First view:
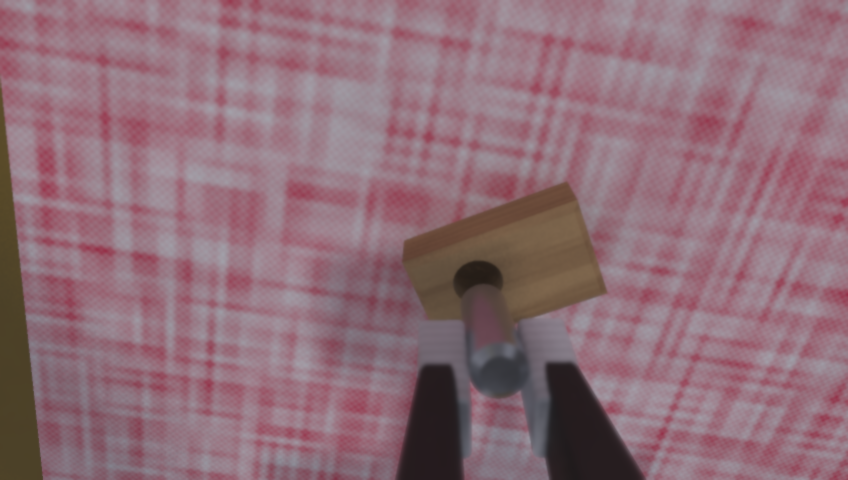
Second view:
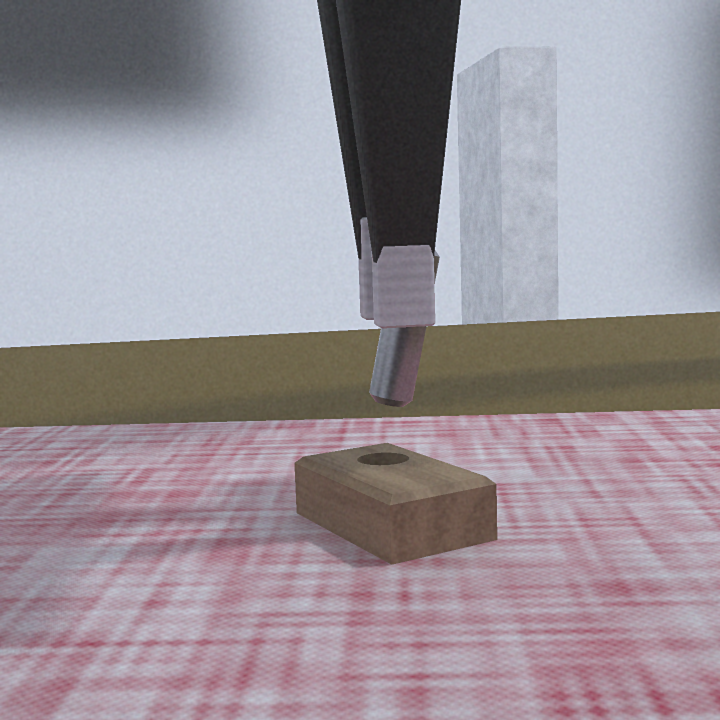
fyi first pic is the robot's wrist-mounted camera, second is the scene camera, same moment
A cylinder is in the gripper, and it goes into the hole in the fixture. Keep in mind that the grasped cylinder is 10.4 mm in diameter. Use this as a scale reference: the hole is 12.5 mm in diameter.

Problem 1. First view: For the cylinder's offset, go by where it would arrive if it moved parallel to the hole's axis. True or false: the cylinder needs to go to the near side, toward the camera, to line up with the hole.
False
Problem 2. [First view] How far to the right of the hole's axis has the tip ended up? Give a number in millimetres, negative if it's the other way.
0
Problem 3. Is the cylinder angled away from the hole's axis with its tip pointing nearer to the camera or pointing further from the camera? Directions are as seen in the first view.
Further
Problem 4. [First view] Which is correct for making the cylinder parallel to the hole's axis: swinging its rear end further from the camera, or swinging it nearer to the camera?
Further
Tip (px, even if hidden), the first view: (482, 303)
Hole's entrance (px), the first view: (478, 282)
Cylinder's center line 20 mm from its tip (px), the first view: (490, 336)
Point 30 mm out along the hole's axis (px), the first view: (488, 354)
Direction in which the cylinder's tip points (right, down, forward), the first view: [0.01, -0.22, 0.97]
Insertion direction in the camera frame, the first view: [0.01, -0.43, 0.90]
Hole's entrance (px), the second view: (383, 458)
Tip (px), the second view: (389, 403)
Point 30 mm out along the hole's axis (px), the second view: (379, 333)
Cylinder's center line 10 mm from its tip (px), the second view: (397, 362)
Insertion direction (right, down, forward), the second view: [0.03, 0.99, 0.14]
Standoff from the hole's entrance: 13 mm
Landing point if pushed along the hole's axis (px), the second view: (391, 458)
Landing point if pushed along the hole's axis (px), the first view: (478, 275)
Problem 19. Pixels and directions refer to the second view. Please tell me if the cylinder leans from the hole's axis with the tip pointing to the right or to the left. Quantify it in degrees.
12 degrees left
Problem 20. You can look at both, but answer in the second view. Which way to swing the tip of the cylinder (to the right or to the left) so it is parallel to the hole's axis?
Right
